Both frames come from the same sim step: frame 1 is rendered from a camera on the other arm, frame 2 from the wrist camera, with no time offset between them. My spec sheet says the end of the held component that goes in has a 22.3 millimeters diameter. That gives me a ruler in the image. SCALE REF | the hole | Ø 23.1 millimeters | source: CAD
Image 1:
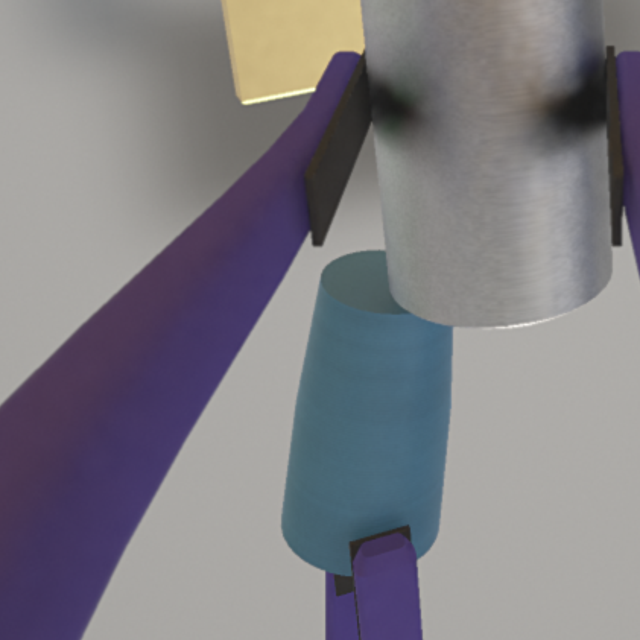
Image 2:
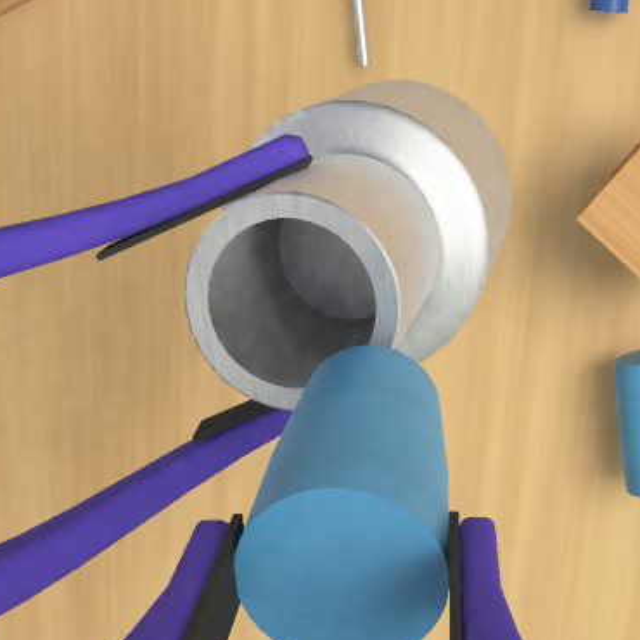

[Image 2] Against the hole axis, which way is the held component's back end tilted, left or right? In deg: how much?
right, 5 degrees
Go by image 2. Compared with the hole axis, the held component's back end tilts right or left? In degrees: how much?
right, 5 degrees
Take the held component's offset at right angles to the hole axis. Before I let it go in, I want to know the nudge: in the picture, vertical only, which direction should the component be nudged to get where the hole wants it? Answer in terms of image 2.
Up
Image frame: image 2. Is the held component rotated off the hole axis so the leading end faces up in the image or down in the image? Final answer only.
up
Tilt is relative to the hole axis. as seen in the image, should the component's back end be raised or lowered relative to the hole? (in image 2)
it should be raised.
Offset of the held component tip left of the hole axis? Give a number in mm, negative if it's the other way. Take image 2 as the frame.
-11
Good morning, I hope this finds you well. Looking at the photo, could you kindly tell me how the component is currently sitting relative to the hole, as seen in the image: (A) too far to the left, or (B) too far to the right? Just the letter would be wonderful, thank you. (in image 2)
B
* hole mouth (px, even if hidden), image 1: (501, 274)
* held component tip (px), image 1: (388, 280)
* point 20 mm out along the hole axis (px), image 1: (510, 404)
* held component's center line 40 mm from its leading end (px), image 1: (361, 516)
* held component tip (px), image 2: (372, 408)
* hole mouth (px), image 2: (291, 305)
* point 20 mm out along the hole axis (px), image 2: (253, 343)
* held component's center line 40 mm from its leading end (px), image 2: (341, 577)
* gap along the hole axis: 3 mm
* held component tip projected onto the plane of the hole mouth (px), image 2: (375, 401)
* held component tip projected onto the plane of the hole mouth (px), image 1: (386, 261)
